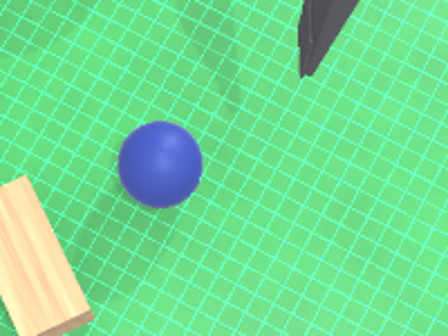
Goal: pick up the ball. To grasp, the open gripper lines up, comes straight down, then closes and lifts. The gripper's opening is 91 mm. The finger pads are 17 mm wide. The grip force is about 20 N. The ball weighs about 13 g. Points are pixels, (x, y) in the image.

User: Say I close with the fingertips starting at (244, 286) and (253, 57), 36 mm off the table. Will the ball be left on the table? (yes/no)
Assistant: yes
